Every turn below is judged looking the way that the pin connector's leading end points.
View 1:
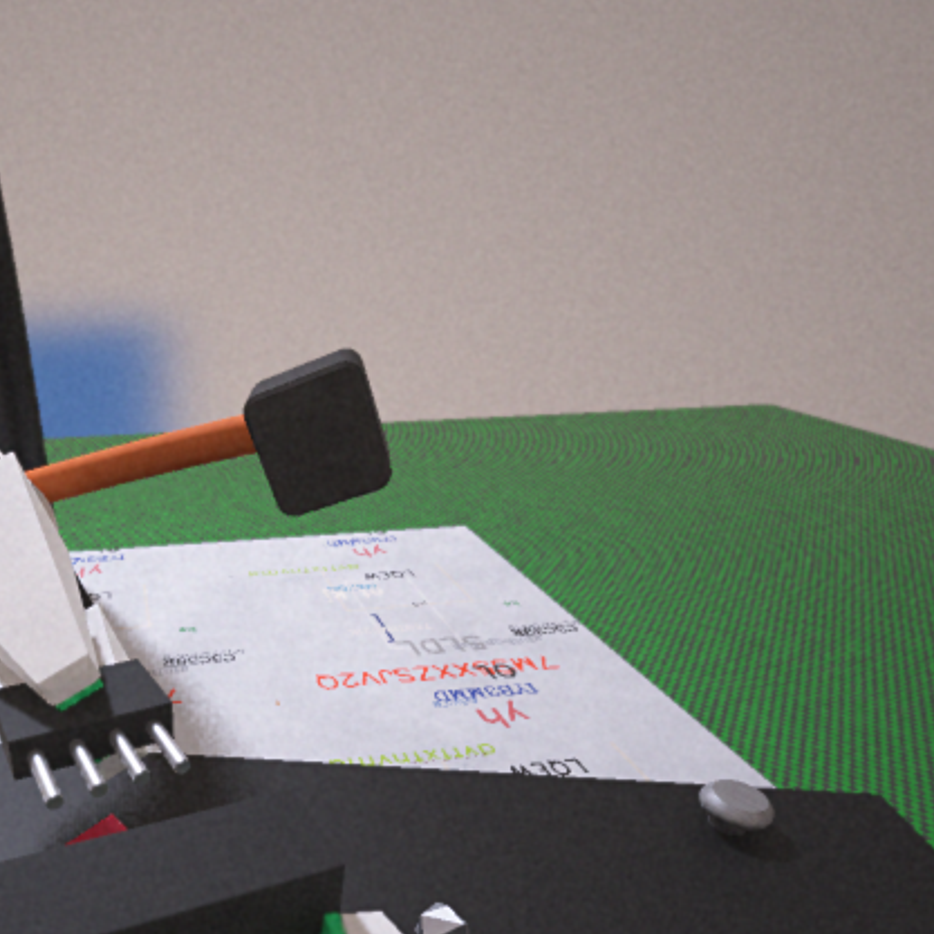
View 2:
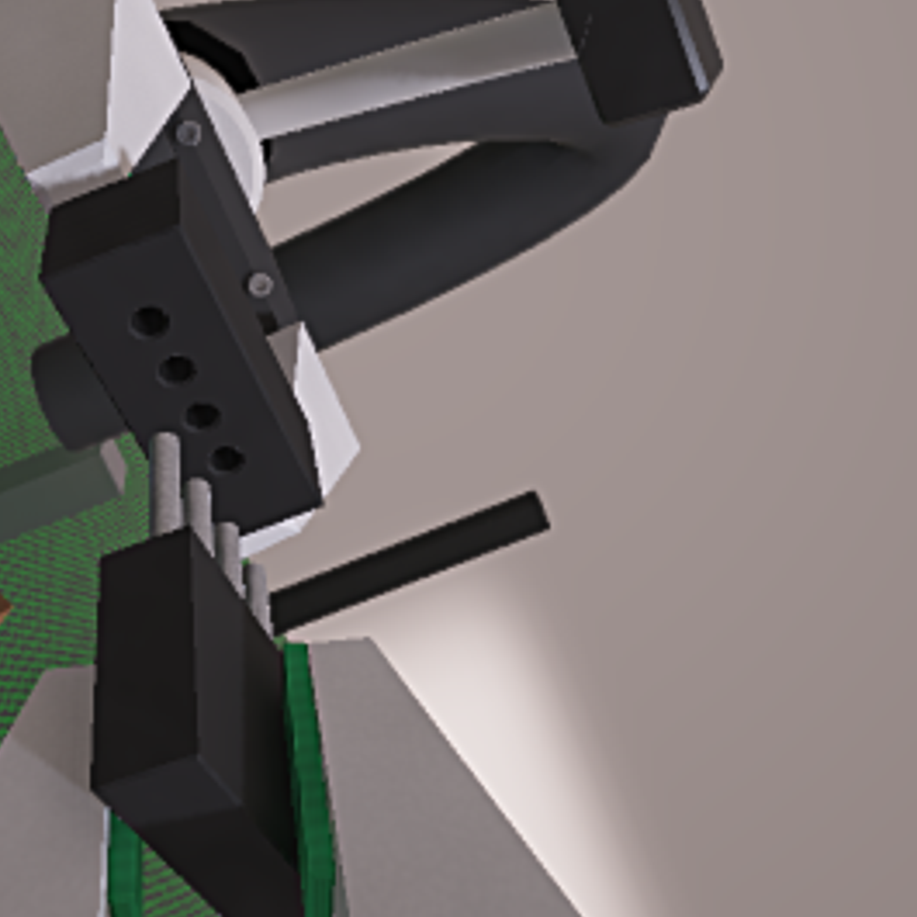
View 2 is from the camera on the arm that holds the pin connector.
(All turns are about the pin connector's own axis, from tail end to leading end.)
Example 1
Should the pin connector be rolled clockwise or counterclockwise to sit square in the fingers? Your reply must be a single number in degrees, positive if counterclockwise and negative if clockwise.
-22
